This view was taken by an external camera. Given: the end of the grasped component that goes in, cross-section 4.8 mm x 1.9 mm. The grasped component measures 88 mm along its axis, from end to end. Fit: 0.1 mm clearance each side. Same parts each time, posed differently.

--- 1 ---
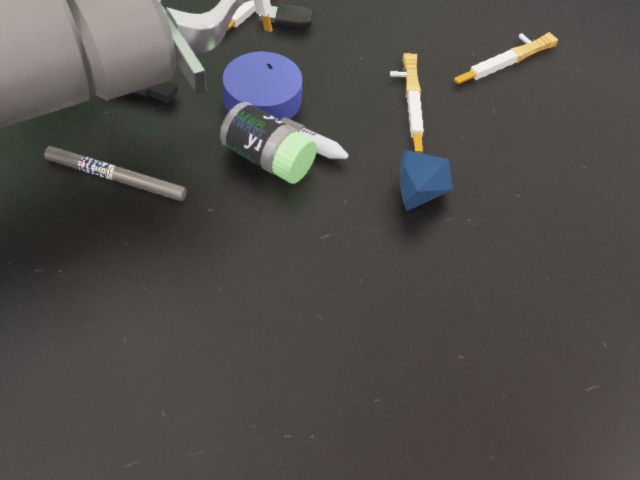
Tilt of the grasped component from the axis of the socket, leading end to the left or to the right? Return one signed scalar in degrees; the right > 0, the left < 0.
+10.0
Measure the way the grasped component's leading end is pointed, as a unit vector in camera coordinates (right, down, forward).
[0.11, 0.50, 0.86]

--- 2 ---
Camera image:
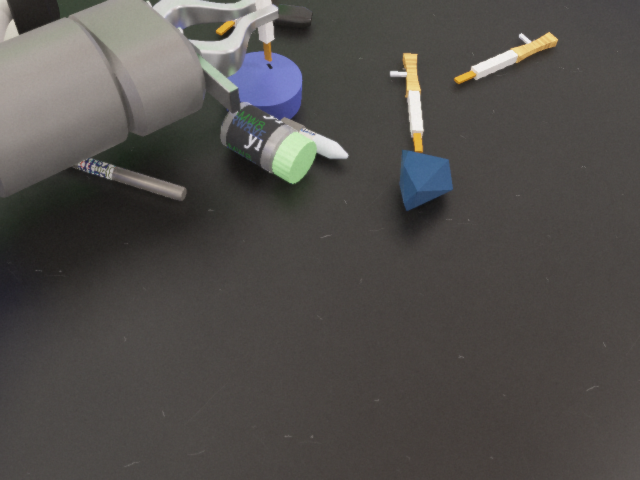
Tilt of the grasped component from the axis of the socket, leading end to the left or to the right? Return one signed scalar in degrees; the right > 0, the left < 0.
+4.3
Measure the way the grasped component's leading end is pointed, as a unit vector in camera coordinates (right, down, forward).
[0.02, 0.66, 0.75]

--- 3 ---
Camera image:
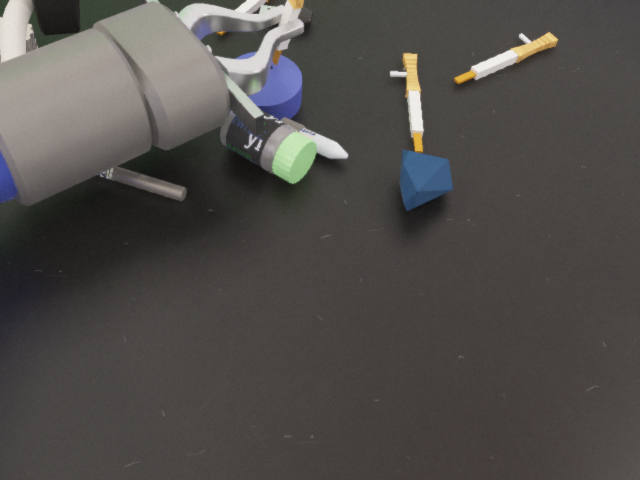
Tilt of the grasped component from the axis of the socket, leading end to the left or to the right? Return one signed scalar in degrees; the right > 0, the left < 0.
-12.7
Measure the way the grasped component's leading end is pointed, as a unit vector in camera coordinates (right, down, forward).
[-0.28, 0.49, 0.82]
